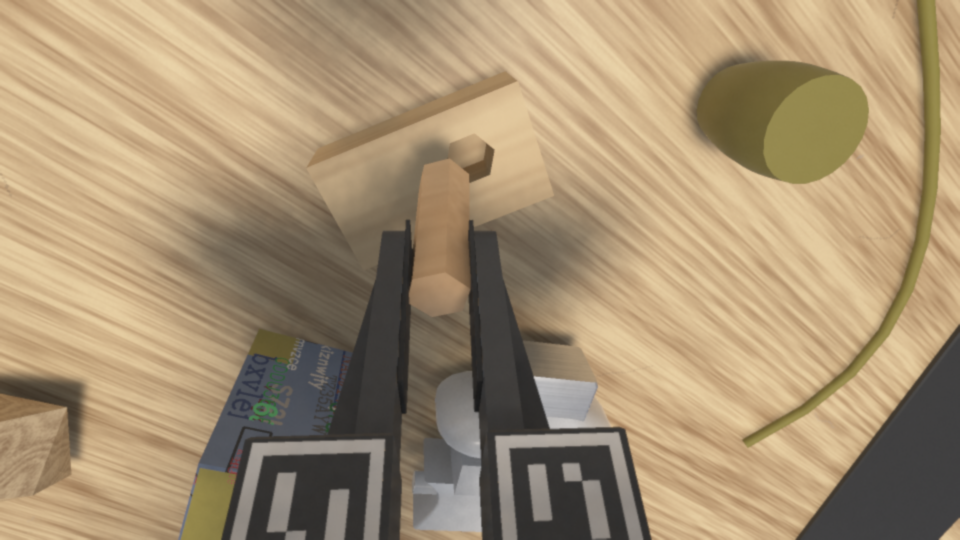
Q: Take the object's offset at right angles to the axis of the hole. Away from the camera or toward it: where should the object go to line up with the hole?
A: Away from it
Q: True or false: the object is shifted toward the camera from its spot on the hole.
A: True
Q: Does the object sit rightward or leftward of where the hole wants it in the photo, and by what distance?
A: Leftward, 6.9 mm
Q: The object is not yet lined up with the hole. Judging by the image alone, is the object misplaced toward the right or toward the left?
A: Toward the left
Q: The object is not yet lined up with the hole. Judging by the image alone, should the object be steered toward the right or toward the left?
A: Toward the right
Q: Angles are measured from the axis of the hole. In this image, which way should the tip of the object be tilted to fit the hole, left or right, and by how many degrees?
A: Left, 9 degrees
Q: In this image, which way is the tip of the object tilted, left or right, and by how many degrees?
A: Right, 9 degrees
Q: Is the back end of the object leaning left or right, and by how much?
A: Left, 9°
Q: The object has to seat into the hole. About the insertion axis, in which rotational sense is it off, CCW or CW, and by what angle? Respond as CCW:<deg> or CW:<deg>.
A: CW:4
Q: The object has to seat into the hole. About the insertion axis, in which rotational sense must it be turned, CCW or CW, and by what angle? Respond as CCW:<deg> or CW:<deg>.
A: CCW:4
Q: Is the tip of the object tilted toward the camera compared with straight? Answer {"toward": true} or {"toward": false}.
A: {"toward": true}
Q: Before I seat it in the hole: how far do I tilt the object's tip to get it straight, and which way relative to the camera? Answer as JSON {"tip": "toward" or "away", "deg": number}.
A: {"tip": "away", "deg": 14}
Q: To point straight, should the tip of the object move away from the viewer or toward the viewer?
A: away
